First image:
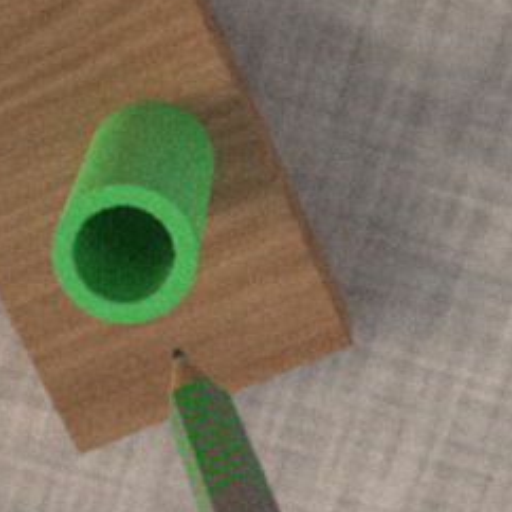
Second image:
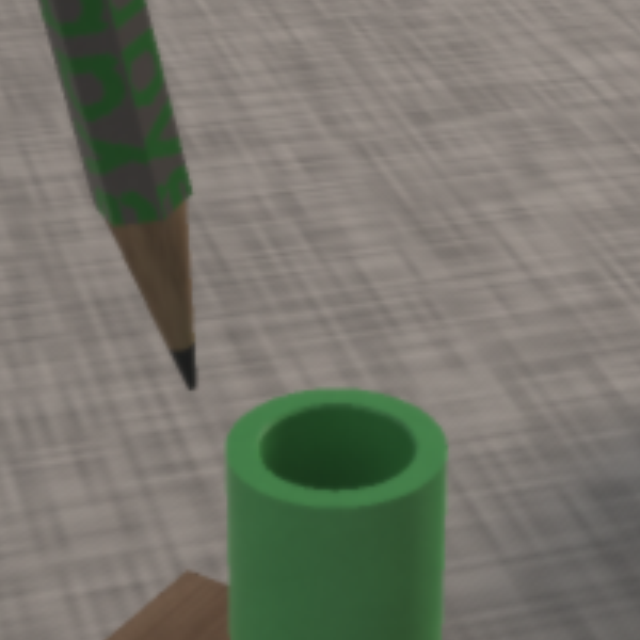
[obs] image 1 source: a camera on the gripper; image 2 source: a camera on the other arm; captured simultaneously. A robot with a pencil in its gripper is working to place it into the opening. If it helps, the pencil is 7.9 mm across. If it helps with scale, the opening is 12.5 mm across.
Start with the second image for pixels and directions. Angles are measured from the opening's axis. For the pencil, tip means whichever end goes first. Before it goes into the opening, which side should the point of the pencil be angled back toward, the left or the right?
It should be angled back toward the left.
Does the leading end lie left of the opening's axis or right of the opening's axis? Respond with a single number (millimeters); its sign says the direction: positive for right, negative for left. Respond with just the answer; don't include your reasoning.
-11.6
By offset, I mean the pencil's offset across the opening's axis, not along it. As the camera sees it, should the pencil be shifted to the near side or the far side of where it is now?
the near side
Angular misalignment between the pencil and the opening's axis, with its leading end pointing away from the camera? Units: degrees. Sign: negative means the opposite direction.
6
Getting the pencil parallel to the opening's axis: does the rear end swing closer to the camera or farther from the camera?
farther
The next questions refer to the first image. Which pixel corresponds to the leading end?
(176, 350)
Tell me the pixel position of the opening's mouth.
(124, 254)
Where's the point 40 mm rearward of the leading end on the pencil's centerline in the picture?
(229, 486)
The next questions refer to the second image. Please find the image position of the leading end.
(192, 387)
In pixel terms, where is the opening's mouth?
(336, 445)
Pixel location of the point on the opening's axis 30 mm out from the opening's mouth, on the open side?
(337, 102)
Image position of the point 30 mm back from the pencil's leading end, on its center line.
(110, 71)
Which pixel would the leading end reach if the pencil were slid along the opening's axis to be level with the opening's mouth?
(192, 404)
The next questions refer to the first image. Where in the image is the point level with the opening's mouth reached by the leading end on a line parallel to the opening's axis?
(177, 345)
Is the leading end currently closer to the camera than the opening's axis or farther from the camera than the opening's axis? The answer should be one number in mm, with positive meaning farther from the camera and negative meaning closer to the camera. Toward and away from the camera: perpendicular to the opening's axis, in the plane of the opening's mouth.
10.0
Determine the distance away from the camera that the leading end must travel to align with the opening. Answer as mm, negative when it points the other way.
-10.0
